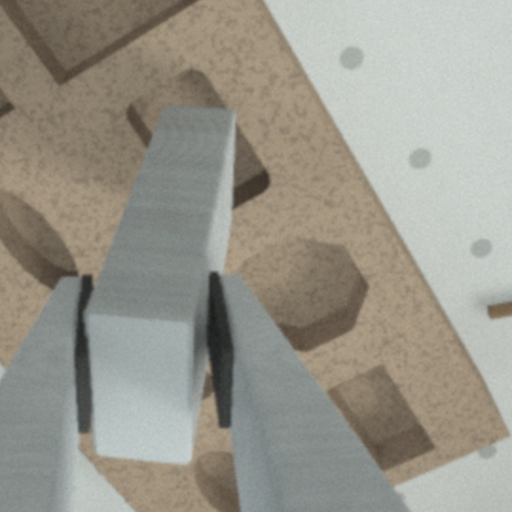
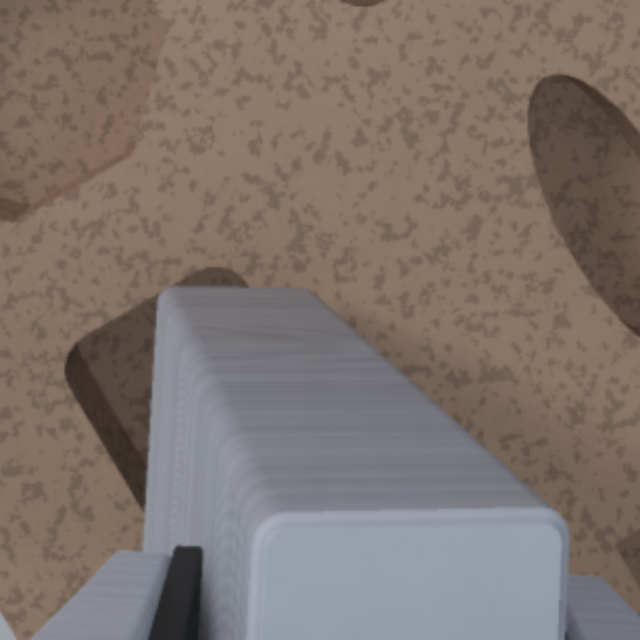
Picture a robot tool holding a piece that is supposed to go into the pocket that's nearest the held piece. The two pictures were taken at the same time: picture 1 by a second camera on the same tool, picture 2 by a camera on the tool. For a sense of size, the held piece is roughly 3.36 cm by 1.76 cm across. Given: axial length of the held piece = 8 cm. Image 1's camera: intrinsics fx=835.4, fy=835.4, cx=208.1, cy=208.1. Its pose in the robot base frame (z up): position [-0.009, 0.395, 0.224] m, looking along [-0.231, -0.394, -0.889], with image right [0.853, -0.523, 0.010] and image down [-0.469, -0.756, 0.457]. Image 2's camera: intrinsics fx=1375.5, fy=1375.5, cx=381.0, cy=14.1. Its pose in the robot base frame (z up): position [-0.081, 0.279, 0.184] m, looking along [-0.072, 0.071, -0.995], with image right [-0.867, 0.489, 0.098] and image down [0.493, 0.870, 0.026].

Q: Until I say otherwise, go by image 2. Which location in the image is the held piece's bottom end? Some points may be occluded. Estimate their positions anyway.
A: (230, 441)
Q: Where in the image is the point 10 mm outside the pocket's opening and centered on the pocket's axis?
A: (224, 482)
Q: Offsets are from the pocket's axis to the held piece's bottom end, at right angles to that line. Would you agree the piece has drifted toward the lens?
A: Yes
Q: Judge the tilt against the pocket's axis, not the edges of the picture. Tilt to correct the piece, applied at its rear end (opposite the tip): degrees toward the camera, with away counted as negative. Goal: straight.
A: -4°
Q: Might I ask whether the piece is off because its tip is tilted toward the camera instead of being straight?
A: No
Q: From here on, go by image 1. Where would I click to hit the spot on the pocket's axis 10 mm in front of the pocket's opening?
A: (200, 164)
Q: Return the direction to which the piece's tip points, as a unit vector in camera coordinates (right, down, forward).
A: [0.11, -0.52, 0.85]
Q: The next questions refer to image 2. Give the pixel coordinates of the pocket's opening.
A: (226, 450)
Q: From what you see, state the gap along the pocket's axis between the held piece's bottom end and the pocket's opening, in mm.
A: 5.4
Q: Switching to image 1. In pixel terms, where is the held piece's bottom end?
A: (198, 167)
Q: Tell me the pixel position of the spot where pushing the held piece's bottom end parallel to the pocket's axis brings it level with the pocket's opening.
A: (198, 158)
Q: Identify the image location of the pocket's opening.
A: (199, 148)
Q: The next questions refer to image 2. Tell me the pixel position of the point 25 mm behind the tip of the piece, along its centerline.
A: (261, 512)
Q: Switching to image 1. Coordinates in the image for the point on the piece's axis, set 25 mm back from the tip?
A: (184, 220)
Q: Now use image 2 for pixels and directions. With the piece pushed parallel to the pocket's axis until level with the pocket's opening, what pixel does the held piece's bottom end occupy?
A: (230, 425)
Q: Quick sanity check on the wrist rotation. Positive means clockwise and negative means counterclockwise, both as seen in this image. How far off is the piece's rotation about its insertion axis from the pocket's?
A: 33°
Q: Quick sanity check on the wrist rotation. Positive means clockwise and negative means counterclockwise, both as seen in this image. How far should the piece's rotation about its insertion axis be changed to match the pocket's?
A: -33°
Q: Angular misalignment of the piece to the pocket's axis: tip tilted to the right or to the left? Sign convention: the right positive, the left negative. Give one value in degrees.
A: -7
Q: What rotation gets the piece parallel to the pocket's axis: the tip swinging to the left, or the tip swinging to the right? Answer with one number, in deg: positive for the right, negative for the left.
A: 7
